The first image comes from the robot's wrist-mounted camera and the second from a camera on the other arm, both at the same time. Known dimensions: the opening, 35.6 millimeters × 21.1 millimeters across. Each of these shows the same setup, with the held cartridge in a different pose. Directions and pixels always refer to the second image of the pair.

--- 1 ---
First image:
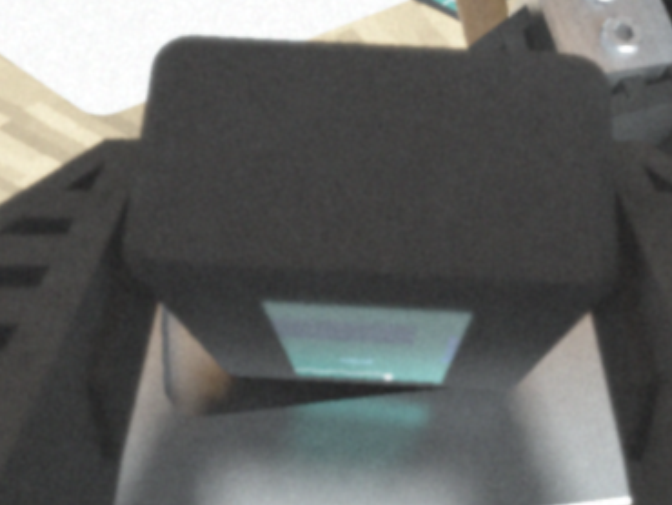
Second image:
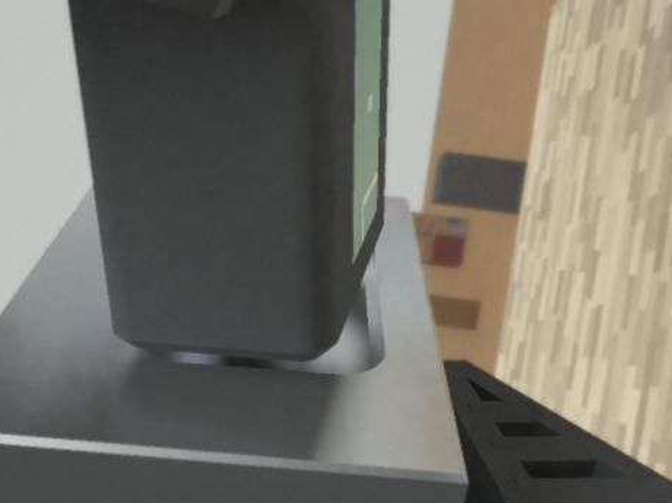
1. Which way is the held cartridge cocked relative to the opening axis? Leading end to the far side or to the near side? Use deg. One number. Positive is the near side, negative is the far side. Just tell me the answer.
4.1

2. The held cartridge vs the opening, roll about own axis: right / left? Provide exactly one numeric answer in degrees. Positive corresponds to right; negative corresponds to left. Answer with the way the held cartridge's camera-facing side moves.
-10.2

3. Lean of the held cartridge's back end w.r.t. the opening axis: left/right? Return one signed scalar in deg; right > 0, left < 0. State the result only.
-5.0

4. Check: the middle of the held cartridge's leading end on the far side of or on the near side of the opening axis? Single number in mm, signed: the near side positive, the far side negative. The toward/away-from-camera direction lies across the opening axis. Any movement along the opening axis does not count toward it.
5.3

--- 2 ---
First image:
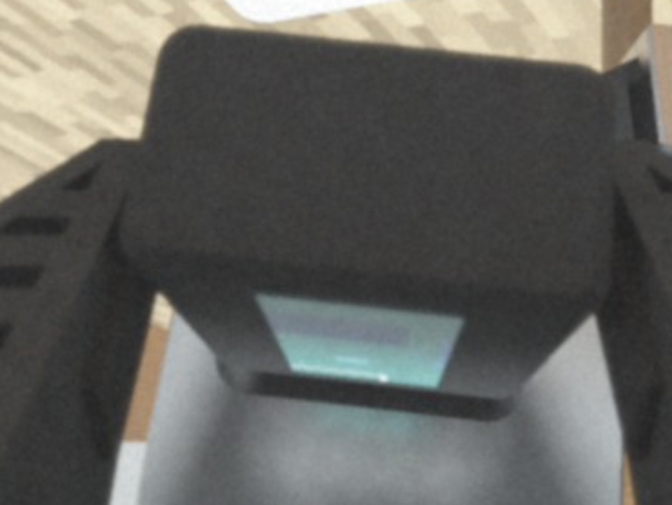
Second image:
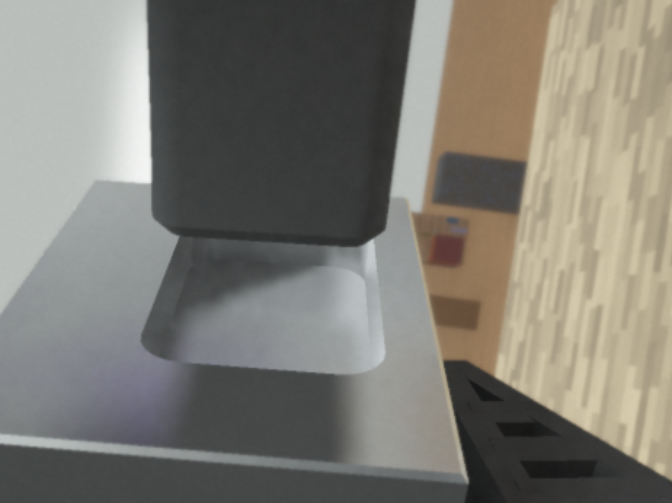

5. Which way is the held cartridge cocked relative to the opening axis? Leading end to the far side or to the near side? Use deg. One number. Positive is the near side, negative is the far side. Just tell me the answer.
0.1

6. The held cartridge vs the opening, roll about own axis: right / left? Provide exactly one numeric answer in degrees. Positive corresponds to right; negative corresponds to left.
0.0

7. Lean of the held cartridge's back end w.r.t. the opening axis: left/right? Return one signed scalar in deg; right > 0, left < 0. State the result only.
0.1

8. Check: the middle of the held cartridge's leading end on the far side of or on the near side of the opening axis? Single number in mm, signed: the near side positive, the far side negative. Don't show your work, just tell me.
0.0
